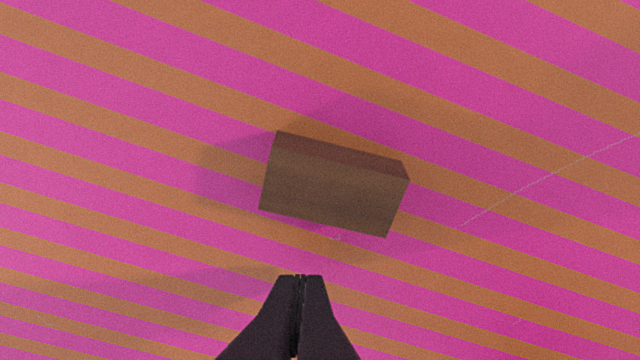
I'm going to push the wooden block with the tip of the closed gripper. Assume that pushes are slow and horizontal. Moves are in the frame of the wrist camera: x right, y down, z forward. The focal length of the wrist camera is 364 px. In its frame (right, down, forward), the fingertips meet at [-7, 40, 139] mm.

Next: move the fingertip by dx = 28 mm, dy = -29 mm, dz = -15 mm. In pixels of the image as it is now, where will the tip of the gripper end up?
[380, 211]

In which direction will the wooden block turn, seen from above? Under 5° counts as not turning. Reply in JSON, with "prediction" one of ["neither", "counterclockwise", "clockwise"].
{"prediction": "counterclockwise"}

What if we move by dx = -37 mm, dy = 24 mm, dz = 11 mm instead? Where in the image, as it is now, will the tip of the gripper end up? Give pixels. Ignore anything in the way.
[213, 336]

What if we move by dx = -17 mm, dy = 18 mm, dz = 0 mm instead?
[256, 331]

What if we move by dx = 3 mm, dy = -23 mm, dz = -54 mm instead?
[300, 252]
